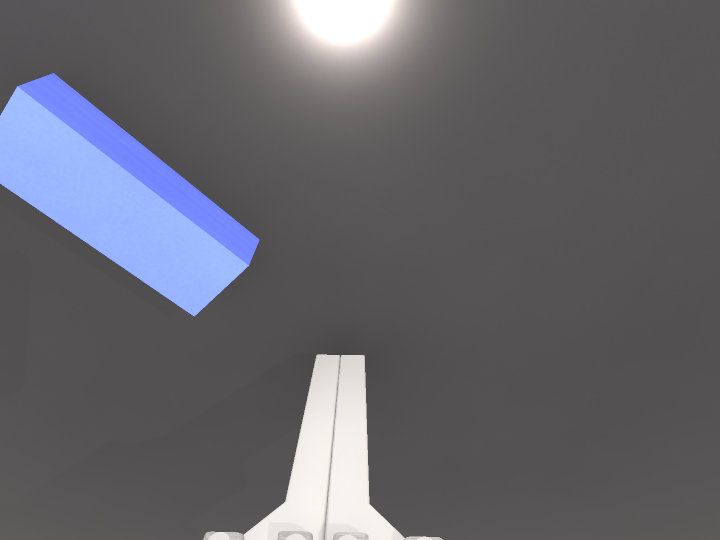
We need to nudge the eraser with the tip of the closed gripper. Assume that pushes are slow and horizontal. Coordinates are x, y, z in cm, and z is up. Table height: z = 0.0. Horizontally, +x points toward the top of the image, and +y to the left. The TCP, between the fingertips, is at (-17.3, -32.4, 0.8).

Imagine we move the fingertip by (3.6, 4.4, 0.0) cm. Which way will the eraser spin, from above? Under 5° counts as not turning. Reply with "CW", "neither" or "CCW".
CW
